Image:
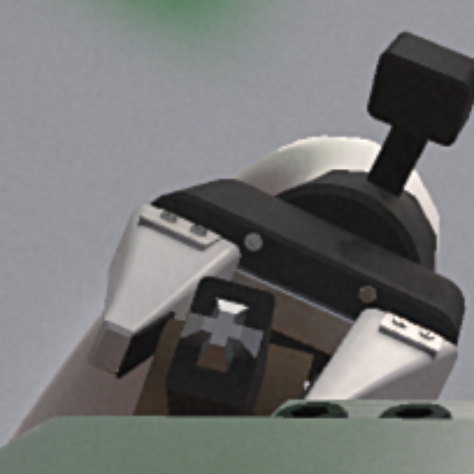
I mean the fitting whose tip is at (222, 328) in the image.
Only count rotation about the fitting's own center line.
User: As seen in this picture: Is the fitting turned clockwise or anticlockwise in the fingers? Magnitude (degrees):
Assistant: 10 deg anticlockwise
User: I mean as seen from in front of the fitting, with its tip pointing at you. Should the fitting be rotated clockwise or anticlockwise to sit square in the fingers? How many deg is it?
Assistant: 10 deg clockwise
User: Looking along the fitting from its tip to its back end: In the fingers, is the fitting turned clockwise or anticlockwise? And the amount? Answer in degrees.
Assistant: 10 deg anticlockwise
